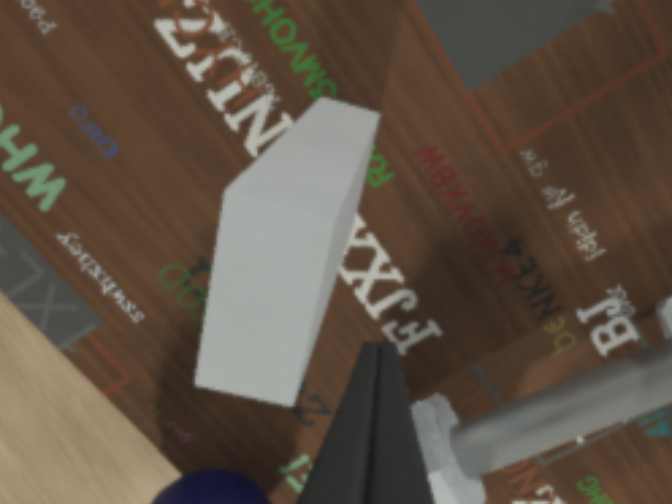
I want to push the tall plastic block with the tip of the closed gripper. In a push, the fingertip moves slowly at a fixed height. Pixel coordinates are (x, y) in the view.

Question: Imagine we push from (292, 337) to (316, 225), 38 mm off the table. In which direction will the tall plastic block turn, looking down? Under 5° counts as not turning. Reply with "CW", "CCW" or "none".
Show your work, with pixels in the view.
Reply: In the view, it goes mostly up.
The center of mass is at (310, 215). Projected to the push's height, it's at (323, 192).
The push's line passes through the center of mass.
Pushing up, through the center of mass, slides it with almost no turn.
Answer: none
